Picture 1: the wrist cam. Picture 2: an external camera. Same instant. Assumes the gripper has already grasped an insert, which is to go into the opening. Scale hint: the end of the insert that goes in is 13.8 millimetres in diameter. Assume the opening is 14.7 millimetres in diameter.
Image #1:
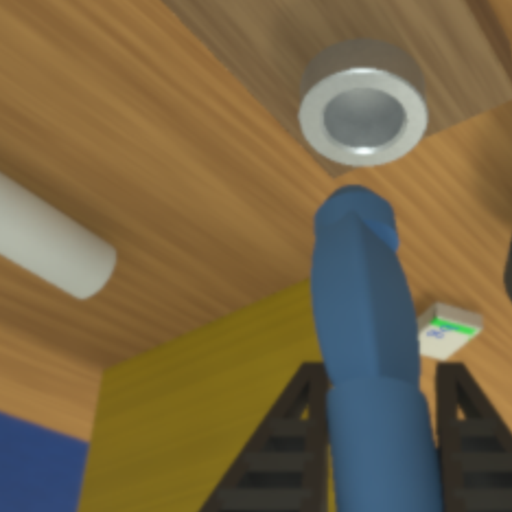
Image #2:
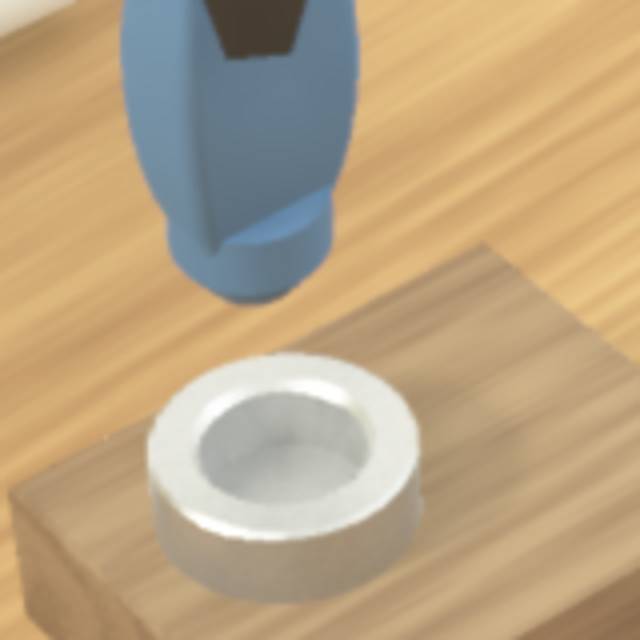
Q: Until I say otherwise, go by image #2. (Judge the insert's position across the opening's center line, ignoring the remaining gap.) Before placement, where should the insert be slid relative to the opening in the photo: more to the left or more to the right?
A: It should be slid more to the right.
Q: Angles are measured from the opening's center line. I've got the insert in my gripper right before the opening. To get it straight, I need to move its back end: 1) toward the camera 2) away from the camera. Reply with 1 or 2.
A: 2
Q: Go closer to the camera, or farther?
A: Closer.
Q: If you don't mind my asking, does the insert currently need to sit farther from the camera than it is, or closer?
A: closer
